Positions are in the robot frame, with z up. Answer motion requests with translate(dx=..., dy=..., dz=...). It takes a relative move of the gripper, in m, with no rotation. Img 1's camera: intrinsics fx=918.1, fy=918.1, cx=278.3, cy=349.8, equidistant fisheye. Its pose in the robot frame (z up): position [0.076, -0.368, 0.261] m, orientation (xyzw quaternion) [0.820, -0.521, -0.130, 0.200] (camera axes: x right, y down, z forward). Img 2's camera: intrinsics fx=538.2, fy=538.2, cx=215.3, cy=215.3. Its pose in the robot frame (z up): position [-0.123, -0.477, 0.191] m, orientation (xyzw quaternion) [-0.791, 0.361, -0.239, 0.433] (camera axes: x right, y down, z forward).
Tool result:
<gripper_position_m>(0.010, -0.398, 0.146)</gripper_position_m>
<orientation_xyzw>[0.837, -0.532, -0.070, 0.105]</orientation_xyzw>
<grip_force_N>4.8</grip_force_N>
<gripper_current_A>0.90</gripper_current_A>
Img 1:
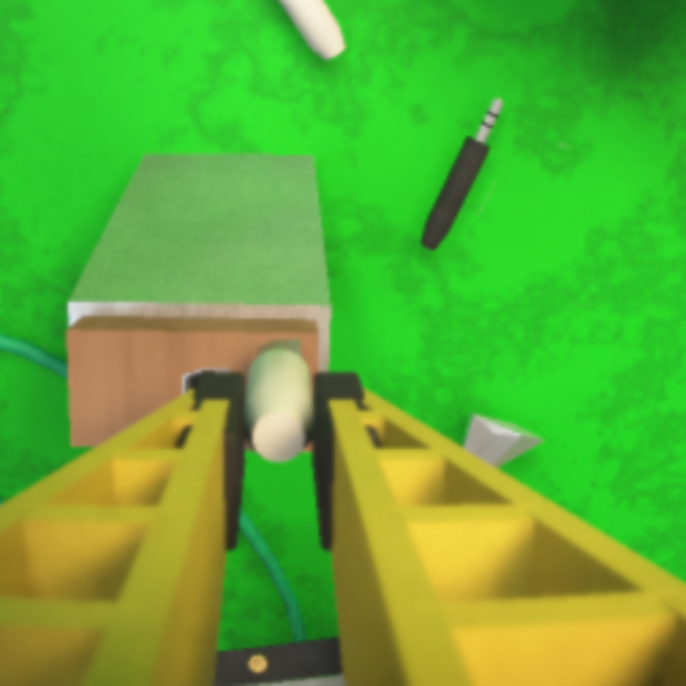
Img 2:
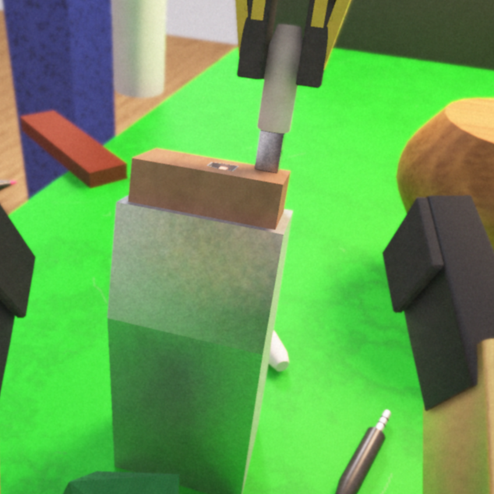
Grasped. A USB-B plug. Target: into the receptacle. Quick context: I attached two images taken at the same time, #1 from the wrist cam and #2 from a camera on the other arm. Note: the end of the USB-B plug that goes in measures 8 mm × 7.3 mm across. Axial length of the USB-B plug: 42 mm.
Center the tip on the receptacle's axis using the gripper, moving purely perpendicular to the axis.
translate(dx=-0.011, dy=0.009, dz=0.002)

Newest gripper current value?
0.90 A
